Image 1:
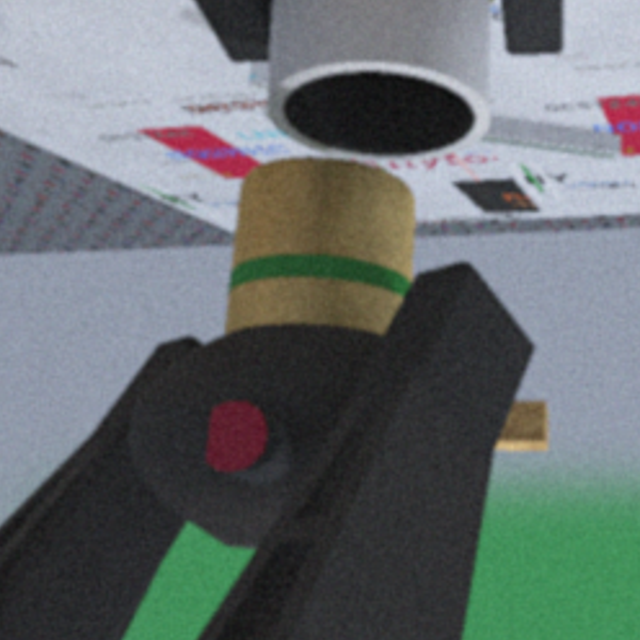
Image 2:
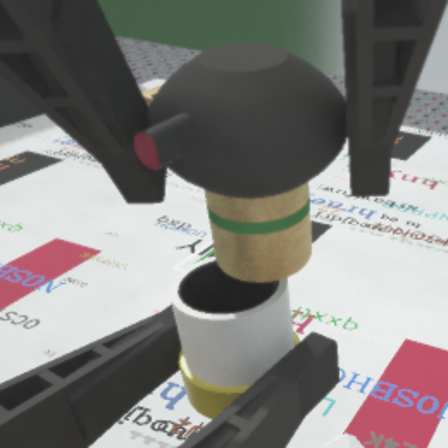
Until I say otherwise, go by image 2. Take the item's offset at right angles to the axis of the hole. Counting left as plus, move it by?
7.9 mm
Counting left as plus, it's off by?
-7.9 mm
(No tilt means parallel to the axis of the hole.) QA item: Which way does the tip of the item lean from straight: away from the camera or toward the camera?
The tip leans 1.7° away from the camera.
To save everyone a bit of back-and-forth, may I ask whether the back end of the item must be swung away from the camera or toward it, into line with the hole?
Away
